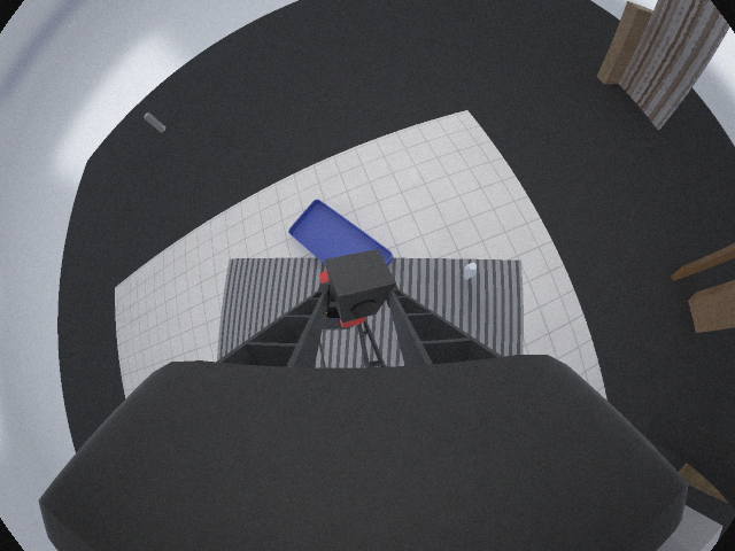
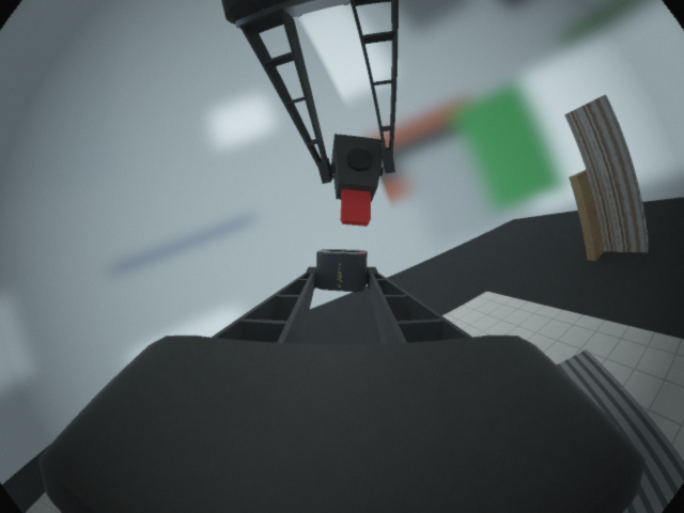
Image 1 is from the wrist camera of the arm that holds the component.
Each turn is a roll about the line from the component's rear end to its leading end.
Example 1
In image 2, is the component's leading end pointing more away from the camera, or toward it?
Toward

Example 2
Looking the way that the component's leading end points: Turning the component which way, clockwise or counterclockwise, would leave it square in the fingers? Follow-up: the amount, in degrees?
Clockwise, 19.0°

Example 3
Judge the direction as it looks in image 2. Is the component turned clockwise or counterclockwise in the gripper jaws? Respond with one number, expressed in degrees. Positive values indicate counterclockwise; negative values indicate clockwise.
-19.0

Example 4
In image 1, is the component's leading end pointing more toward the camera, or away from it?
Away
